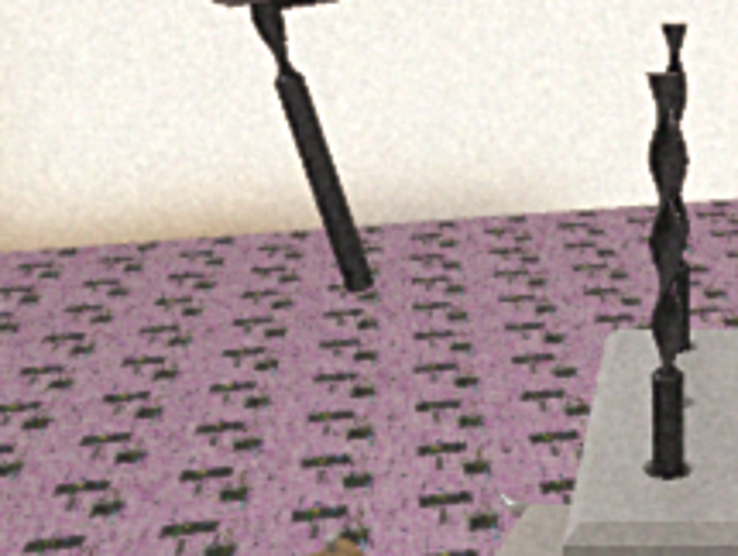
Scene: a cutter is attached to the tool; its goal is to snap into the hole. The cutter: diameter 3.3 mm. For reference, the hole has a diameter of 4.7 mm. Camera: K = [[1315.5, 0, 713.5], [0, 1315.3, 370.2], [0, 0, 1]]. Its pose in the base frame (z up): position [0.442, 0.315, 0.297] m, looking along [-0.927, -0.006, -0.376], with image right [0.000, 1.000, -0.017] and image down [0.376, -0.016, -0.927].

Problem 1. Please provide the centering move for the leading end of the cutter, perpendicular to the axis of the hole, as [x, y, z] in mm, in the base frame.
[-0.8, 33.9, -0.6]
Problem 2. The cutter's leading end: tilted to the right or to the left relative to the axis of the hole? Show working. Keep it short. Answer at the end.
Leading end at [361, 289]
30 mm back along its center line: [265, 13]
If it were straight, that would be at [331, 5]
The difference has a component of 68.3 px to the left
At about 10.26 px/mm, that's 68.3 / 10.26 = 6.7 mm
Its rear end leans asin(6.7 / 30) = 13° that way, so its leading end points to the right
Answer: right
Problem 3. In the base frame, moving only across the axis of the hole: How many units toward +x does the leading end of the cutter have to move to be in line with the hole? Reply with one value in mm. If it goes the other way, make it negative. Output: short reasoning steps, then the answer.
Move to the right ≈ 33.6 mm, along [-0.16, 0.99, -0.02]
Move further from the camera ≈ -4.5 mm, along [-0.99, -0.16, 0.00]
x: 33.6 × -0.16 + -4.5 × -0.99 = -0.9 mm
Answer: -0.9
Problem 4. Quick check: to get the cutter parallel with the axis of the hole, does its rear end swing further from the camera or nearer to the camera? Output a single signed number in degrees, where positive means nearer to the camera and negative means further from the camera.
+3
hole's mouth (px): [673, 399]
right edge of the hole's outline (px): [694, 398]
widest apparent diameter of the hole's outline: 41 px
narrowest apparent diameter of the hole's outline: 16 px
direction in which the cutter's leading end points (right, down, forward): [0.23, 0.91, 0.36]
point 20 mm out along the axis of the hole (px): [671, 229]
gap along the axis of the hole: 13.5 mm
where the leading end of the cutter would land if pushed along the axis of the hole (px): [373, 402]
